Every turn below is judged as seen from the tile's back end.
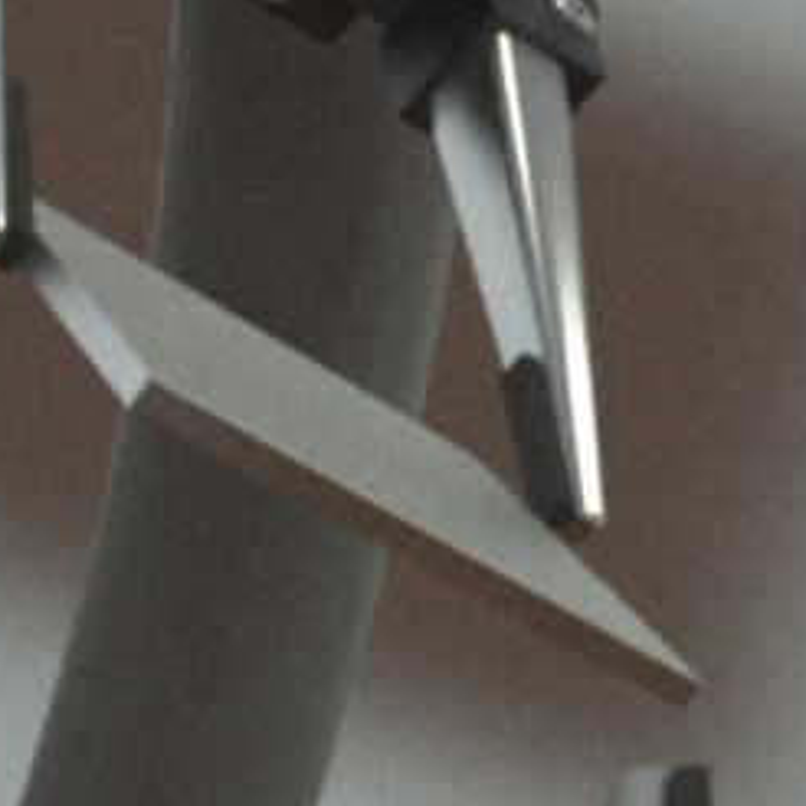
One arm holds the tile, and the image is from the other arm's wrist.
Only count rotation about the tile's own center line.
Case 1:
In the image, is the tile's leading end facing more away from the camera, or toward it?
toward

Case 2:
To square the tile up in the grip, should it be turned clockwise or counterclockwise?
clockwise

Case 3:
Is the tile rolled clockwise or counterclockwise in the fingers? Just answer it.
counterclockwise
